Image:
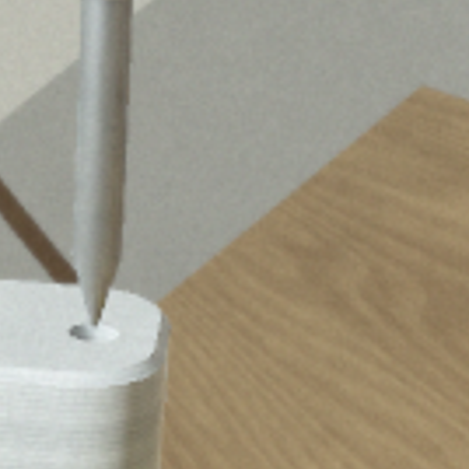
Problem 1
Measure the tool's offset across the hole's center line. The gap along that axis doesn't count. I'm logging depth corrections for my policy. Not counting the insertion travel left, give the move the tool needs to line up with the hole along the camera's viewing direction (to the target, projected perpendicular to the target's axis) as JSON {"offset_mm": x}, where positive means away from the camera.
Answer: {"offset_mm": 9}
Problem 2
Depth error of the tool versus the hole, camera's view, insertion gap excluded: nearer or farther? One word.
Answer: nearer
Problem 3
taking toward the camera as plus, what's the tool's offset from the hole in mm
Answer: +9 mm
